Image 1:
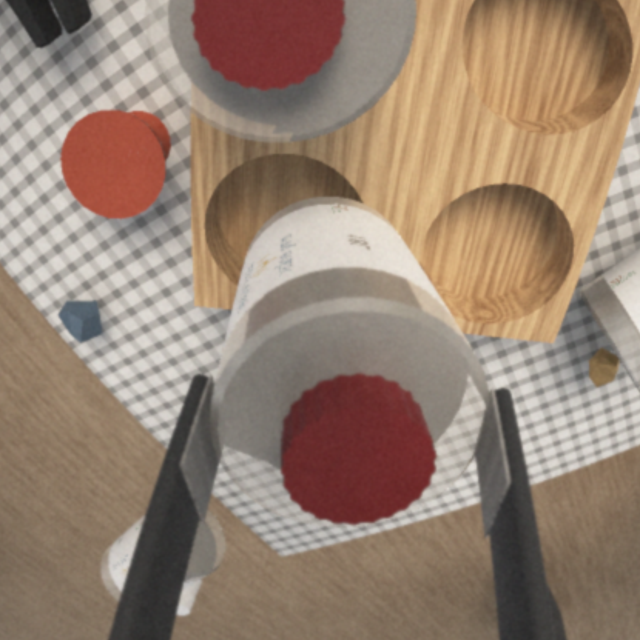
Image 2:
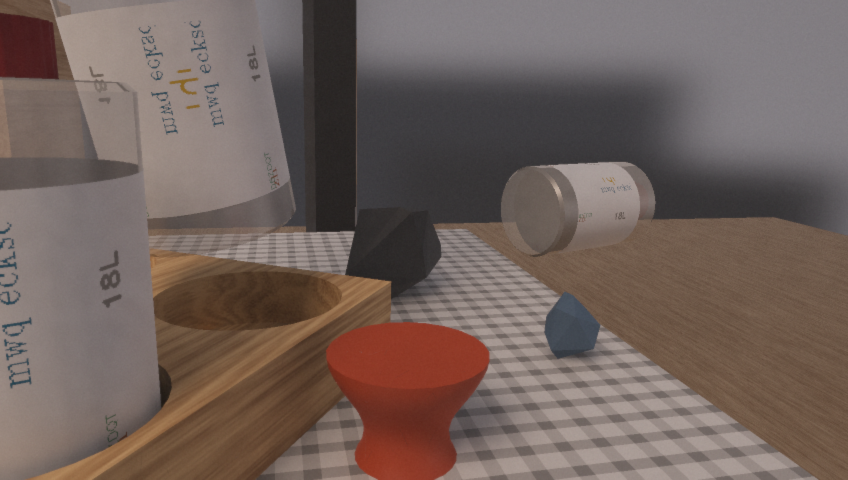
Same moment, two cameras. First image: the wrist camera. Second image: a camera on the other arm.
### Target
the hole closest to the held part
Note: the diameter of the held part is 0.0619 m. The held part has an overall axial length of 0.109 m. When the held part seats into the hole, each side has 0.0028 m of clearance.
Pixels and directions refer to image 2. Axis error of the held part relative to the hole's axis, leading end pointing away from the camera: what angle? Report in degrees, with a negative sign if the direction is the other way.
5
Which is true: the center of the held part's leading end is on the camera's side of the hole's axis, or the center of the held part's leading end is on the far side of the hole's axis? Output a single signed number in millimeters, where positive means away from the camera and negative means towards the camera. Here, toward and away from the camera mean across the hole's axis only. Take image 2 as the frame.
15.3
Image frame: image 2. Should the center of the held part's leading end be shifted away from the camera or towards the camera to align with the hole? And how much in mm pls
towards, 15.3 mm
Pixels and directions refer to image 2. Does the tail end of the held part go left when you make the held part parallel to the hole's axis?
no
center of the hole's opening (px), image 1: (285,232)
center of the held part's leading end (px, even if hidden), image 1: (326,276)
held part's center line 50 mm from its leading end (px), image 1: (336,336)
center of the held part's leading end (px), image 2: (214,227)
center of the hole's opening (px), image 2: (249,296)
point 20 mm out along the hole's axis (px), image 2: (247,243)
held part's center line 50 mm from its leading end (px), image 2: (181,92)
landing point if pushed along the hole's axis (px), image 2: (217,286)
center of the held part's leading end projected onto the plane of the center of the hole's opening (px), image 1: (329,248)
